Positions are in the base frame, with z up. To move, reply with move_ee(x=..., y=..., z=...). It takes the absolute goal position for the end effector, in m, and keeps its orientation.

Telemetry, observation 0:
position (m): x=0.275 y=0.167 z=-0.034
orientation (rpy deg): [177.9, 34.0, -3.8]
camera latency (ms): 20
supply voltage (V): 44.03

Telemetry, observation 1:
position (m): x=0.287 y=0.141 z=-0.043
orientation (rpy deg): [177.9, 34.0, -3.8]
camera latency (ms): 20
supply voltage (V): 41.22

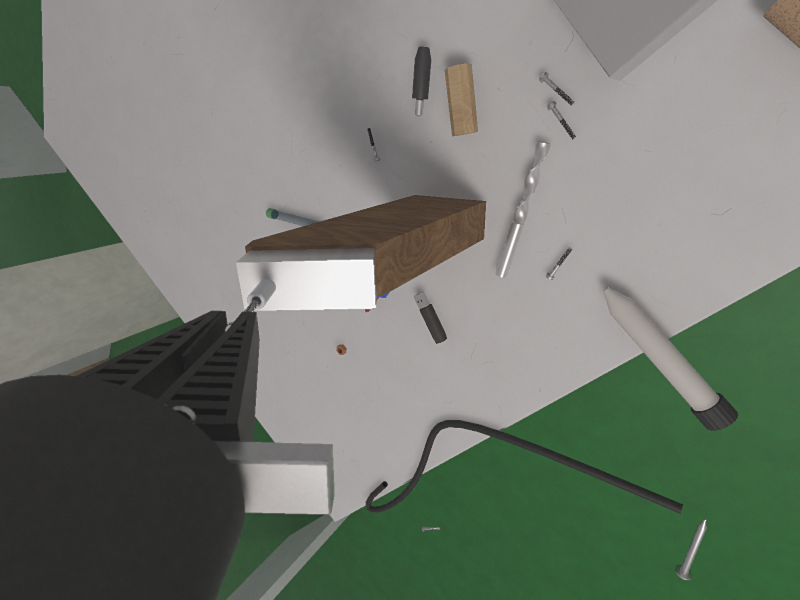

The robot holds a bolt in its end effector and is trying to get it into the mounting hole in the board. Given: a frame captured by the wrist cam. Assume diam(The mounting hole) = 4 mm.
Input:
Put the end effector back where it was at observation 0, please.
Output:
move_ee(x=0.275, y=0.167, z=-0.034)
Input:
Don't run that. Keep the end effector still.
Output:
move_ee(x=0.287, y=0.141, z=-0.043)
